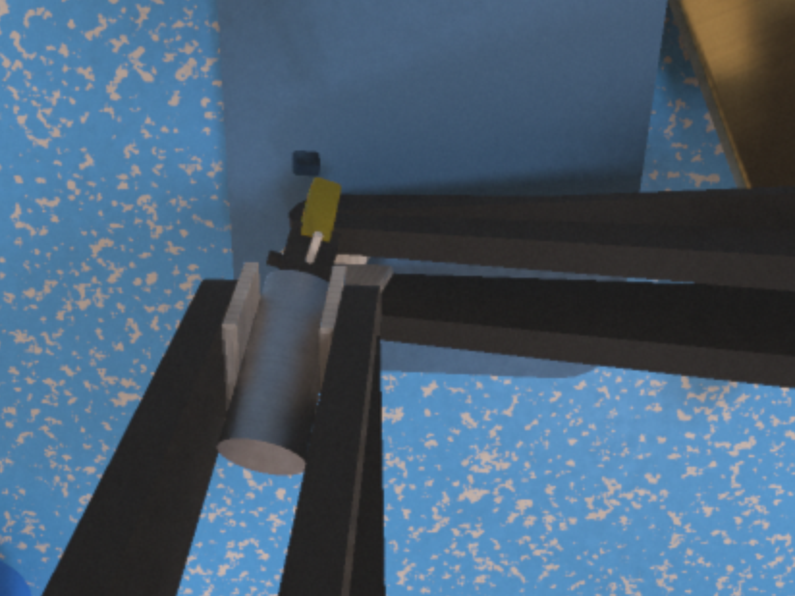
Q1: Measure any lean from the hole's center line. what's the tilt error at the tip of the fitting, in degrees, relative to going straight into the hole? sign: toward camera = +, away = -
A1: +6°

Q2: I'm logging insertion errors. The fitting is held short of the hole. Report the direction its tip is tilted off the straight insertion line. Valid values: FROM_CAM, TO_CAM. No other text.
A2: TO_CAM

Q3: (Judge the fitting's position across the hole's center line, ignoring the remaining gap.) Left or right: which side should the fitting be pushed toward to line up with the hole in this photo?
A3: left

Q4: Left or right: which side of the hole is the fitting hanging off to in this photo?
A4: right

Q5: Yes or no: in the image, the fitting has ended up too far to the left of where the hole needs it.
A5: No

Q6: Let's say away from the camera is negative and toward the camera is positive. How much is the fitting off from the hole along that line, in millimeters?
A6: +4.5 mm

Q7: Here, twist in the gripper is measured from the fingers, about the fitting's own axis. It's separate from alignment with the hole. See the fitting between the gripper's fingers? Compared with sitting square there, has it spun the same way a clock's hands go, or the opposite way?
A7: It has spun the same way as a clock's hands, by 17°.

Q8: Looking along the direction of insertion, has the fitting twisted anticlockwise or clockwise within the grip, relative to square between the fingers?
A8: clockwise

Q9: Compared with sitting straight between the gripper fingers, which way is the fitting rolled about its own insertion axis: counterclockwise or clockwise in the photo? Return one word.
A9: clockwise

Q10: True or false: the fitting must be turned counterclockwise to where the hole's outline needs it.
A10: True

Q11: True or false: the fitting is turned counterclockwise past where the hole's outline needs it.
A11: False

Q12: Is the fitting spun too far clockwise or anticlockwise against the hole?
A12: clockwise
